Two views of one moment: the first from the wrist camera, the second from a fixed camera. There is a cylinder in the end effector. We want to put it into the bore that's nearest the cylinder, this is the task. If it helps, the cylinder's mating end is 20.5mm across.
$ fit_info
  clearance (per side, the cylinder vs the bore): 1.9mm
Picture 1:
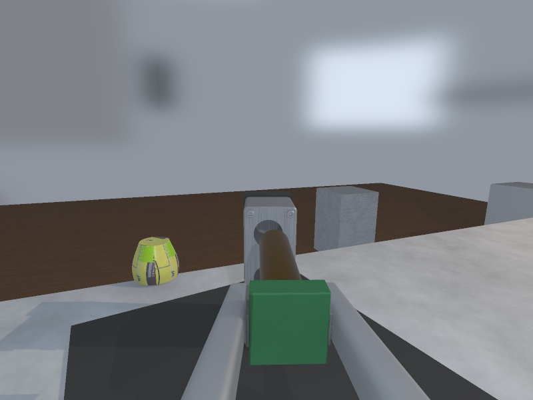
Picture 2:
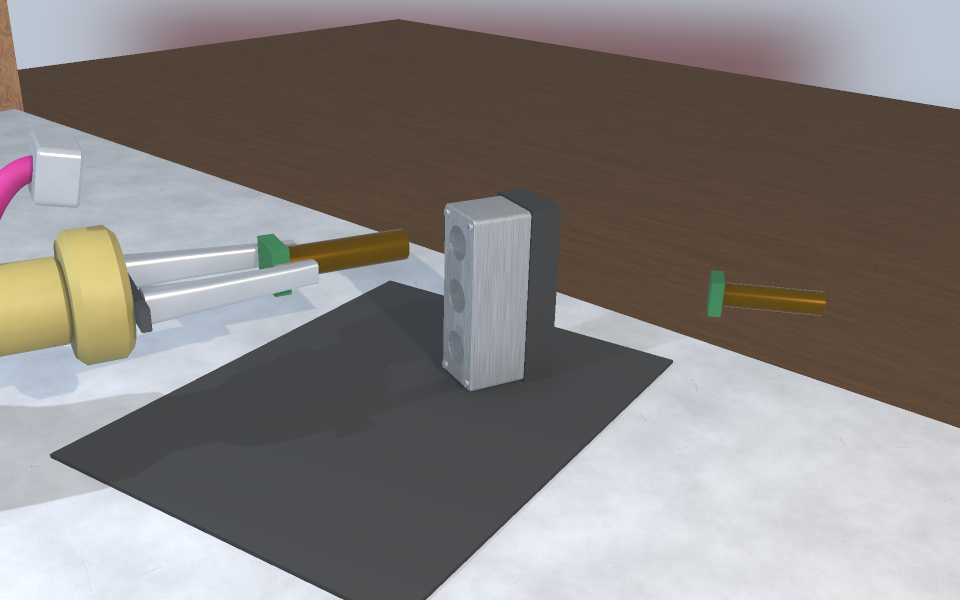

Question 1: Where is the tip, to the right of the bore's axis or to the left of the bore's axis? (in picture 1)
Right
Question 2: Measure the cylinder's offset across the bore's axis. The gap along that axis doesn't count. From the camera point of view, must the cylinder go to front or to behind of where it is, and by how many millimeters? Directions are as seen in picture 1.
To behind, 6 mm
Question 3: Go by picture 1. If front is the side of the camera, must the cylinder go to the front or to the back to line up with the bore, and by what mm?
To the back, 6 mm.
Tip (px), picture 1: (274, 244)
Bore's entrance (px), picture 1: (268, 234)
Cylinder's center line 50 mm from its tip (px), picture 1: (280, 277)
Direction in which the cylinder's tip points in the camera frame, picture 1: [-0.03, -0.20, 0.98]
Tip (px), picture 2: (403, 244)
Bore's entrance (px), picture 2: (457, 243)
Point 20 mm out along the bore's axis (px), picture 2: (431, 247)
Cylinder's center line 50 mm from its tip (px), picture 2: (331, 255)
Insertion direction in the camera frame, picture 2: [0.88, -0.17, 0.45]
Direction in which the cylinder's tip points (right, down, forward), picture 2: [0.88, -0.17, 0.45]
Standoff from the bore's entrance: 42 mm
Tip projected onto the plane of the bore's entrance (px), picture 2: (459, 235)
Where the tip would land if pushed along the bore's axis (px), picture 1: (271, 226)
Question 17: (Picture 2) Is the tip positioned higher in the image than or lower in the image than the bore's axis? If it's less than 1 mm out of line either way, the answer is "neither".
Higher
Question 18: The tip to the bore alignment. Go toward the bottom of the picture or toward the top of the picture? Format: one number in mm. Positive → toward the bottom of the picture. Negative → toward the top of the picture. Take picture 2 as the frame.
5
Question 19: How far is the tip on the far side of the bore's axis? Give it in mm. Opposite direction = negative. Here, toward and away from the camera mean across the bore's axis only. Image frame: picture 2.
-5
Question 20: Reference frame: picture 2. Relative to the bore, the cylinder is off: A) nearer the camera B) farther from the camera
A
